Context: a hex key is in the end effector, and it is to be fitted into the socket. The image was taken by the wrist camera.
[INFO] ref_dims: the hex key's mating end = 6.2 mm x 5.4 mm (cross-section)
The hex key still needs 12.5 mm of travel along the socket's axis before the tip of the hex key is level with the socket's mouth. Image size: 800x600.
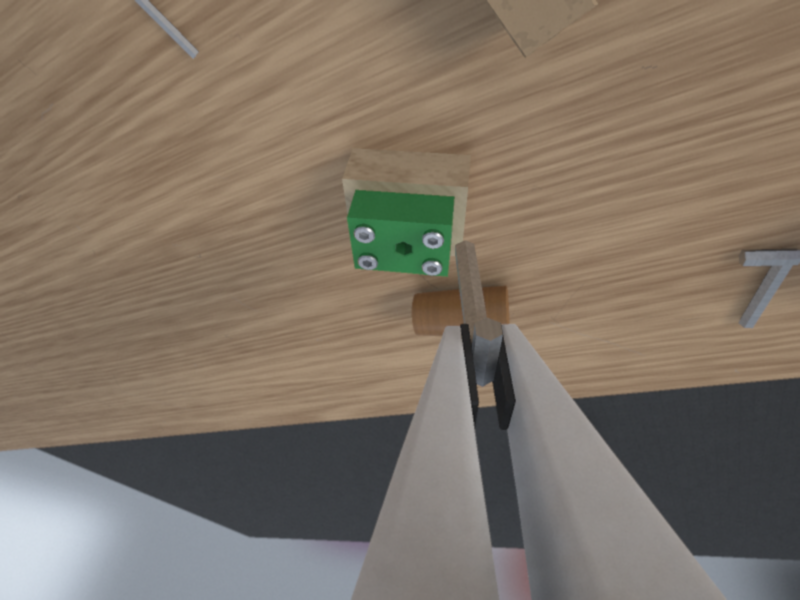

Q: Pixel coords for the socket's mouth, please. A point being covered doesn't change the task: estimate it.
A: [403, 249]
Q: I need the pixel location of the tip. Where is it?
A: [464, 247]
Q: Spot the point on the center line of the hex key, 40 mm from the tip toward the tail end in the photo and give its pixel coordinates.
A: [481, 364]
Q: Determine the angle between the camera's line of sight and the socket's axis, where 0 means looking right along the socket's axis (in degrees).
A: 46.3°
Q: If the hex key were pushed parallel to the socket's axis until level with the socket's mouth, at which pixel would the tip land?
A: [466, 218]
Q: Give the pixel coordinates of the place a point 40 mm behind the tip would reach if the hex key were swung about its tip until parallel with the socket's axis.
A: [454, 368]
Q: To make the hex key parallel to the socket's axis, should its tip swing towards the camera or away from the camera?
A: towards
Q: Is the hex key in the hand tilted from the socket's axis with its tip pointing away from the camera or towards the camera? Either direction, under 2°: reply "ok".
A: away
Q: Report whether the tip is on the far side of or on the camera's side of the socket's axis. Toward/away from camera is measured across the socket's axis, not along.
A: camera's side
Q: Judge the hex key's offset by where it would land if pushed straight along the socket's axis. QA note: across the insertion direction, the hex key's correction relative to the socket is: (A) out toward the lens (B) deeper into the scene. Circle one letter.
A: B
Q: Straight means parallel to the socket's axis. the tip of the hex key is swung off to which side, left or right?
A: left
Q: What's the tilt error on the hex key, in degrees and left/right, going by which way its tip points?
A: 8.5° left
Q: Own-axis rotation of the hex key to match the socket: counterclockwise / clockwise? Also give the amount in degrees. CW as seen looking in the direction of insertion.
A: clockwise, 0.6°
